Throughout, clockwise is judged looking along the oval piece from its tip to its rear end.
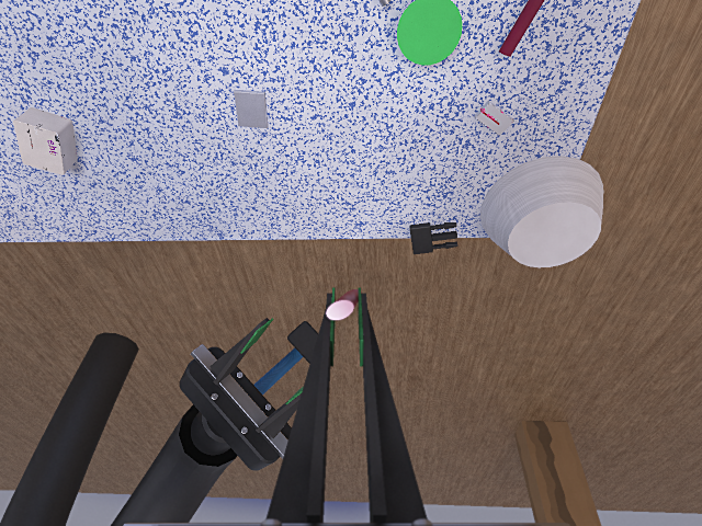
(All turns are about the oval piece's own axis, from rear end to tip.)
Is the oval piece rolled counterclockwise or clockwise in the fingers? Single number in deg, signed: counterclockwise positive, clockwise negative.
-22.2
